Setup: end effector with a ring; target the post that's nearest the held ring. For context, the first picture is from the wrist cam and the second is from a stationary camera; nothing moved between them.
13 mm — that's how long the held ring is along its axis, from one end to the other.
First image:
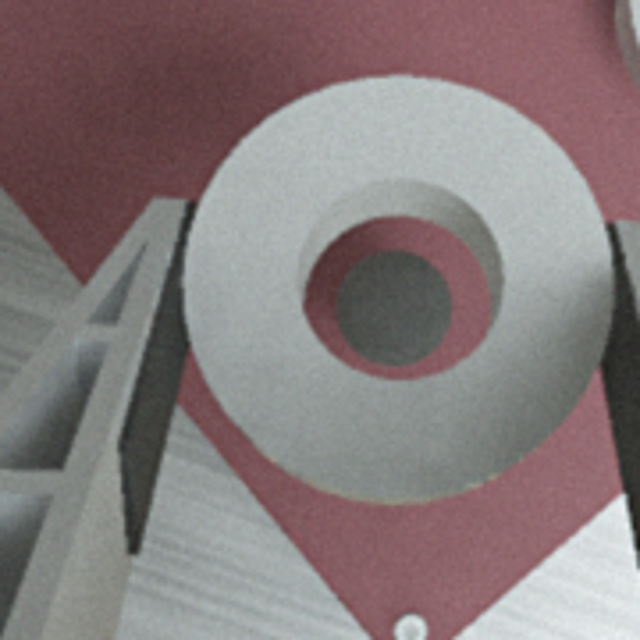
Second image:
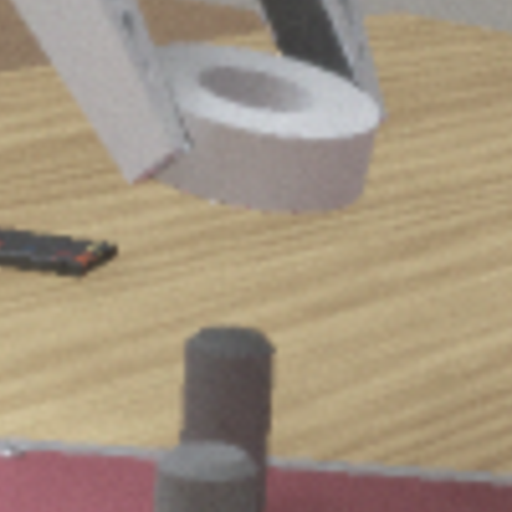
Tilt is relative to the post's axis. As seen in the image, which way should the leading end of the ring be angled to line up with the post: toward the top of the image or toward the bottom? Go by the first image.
top
